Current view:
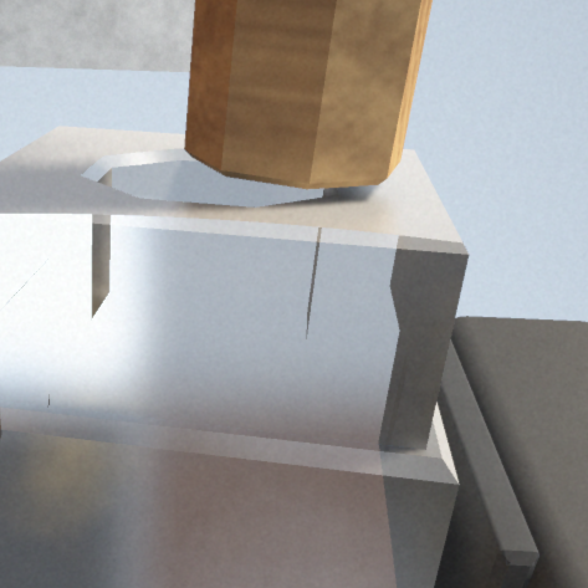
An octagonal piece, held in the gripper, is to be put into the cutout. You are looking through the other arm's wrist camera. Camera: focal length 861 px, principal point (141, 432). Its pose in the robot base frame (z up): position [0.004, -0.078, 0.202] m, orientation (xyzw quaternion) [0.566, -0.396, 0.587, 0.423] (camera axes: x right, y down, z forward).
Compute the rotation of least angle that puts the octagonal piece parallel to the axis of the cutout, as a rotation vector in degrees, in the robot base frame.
[-1, 1, -2]
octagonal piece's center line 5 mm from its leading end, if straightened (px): (302, 65)
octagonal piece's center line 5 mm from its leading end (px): (304, 65)
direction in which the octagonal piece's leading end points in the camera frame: [-0.05, 0.86, 0.51]
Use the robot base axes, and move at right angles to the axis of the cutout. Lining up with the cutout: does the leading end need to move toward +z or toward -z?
-z
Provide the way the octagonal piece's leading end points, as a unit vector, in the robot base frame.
[-0.64, -0.77, -0.01]
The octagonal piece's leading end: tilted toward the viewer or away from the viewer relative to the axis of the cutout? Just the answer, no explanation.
away
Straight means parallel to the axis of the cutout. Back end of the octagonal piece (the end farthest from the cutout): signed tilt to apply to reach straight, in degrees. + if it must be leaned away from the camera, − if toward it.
2°
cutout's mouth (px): (212, 173)
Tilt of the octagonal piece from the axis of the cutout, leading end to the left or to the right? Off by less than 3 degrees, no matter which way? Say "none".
none
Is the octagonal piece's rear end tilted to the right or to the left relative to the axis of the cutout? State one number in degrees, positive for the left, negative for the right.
-1
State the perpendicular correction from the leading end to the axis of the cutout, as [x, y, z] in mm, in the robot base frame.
[0.8, -0.7, -4.3]
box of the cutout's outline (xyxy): [95, 151, 326, 202]
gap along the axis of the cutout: 1 mm
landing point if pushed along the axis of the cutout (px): (289, 180)
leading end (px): (291, 162)
